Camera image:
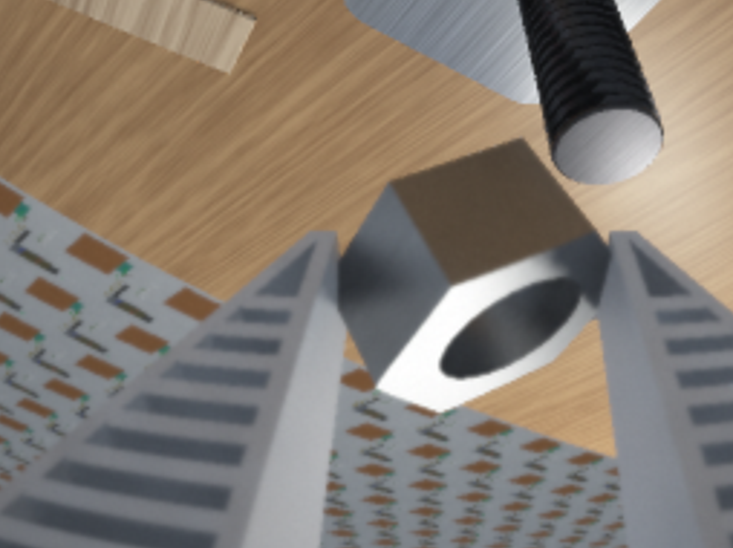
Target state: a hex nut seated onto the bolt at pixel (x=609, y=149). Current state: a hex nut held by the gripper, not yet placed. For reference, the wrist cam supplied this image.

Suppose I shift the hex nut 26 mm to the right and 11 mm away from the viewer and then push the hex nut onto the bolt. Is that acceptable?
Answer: Not yet. Tilt the hex nut's back end 23° to the left and 6° toward the viewer, pivoting on its leading end. Then make that move, and slide it straight on.
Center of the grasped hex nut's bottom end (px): (449, 236)
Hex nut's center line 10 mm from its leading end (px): (484, 290)
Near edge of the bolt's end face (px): (606, 110)

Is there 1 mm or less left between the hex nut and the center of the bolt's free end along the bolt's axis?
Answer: No
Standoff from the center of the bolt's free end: 20 mm
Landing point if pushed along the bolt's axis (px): (442, 132)
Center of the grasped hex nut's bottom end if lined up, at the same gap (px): (636, 247)
